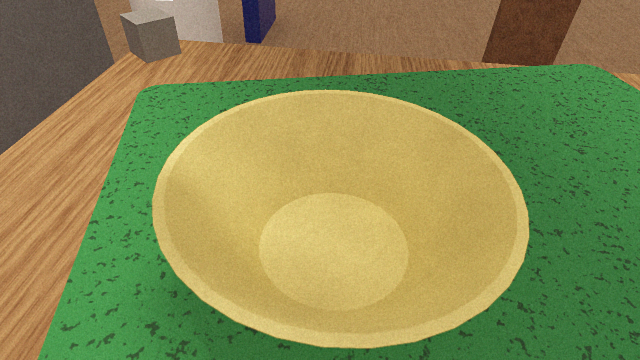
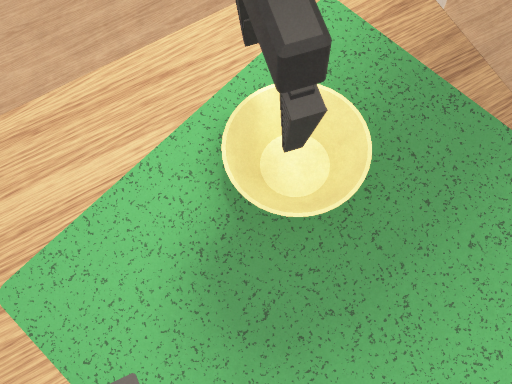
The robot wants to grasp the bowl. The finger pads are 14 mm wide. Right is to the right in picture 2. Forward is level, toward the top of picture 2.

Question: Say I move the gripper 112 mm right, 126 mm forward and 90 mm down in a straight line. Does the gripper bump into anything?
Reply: No
